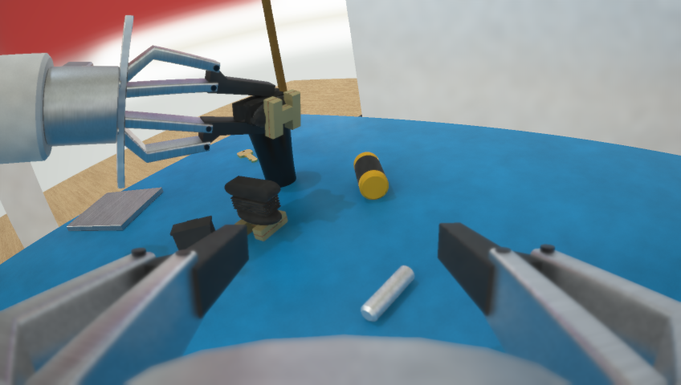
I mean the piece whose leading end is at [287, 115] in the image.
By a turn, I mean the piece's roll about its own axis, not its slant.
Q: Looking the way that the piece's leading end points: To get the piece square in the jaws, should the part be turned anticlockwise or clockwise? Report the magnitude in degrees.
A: anticlockwise, 15.5 deg
